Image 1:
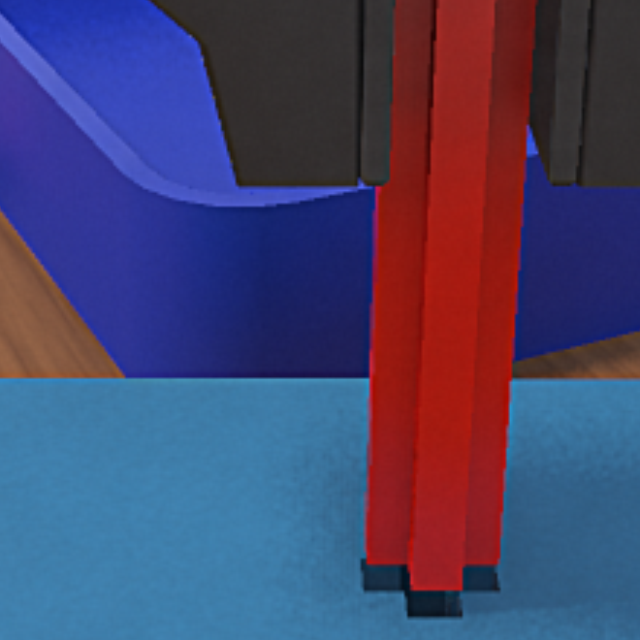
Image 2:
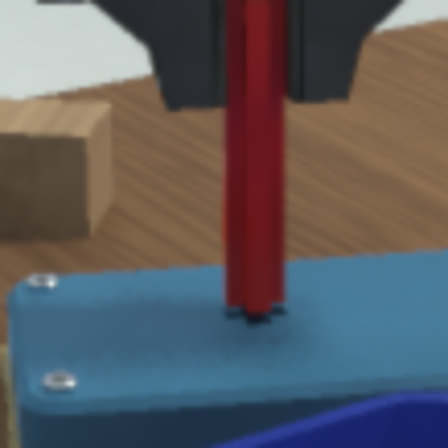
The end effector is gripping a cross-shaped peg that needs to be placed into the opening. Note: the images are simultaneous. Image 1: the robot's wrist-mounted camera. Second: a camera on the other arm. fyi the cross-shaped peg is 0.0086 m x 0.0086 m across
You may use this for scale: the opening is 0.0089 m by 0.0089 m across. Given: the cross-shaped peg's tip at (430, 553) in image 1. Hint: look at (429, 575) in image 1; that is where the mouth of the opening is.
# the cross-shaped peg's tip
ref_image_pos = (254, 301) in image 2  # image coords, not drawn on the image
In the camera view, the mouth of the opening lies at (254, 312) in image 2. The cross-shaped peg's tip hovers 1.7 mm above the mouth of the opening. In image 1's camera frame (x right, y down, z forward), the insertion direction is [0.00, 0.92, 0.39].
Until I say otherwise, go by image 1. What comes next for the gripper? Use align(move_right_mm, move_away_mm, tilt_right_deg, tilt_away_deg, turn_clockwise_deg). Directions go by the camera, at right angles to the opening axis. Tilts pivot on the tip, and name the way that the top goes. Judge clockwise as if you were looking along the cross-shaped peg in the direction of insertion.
align(0.0, -0.1, 0, 0, 0)
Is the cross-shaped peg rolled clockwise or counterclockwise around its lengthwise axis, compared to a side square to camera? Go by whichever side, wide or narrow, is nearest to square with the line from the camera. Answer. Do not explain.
counterclockwise
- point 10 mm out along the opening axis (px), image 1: (435, 446)
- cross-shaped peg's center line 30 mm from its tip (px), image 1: (451, 132)
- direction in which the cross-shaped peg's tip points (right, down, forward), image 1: [0.00, 0.92, 0.38]
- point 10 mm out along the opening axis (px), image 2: (254, 246)
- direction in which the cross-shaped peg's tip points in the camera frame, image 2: [0.04, 0.96, 0.29]
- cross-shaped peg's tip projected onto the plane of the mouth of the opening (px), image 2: (254, 312)
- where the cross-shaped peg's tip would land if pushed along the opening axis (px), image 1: (429, 574)
